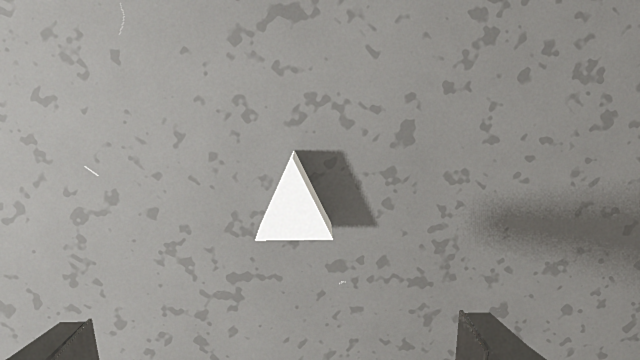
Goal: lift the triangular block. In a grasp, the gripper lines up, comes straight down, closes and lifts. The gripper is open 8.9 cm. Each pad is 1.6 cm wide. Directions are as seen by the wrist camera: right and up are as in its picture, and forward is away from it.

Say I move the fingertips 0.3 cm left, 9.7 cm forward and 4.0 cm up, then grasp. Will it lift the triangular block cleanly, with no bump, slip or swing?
Yes.

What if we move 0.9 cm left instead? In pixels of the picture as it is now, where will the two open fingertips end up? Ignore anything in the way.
(61, 346) and (421, 337)
